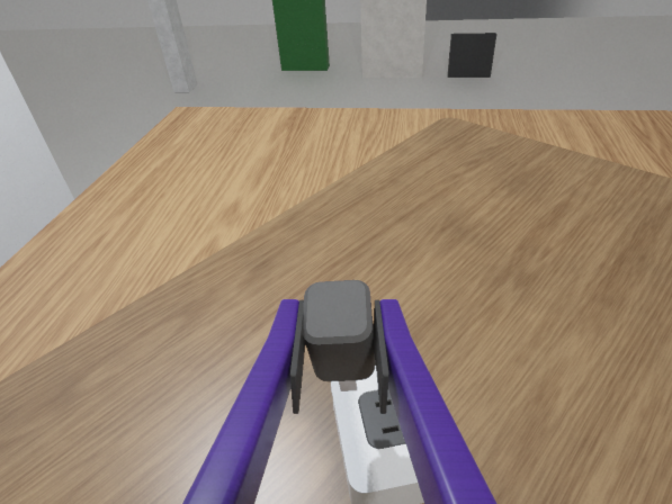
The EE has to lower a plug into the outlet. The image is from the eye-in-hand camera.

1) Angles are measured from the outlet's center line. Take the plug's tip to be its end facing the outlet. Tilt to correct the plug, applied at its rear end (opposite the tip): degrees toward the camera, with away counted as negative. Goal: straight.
-10°
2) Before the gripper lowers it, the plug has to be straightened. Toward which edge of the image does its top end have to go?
Right
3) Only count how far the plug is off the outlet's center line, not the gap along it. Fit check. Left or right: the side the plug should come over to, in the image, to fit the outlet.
Right
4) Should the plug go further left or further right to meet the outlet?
right
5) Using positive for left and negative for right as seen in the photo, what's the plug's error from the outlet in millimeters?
+15 mm
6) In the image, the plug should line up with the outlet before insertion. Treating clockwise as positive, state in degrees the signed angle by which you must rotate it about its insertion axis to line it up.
-11°
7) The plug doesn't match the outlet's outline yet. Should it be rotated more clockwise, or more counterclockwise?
It should be rotated more counterclockwise.
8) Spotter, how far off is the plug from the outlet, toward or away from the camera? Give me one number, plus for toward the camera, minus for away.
+3 mm
